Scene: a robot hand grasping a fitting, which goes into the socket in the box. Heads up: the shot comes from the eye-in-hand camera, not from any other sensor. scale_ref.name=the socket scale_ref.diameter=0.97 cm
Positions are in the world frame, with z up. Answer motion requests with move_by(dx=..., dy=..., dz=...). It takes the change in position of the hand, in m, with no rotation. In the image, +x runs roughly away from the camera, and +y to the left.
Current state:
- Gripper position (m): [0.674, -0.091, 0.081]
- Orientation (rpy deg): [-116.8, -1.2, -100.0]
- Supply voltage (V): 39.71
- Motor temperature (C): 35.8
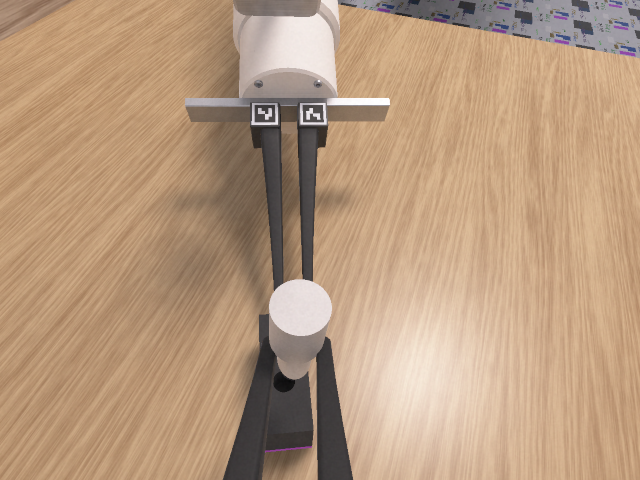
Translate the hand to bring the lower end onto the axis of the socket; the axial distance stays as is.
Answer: move_by(dx=0.007, dy=0.003, dz=0.000)
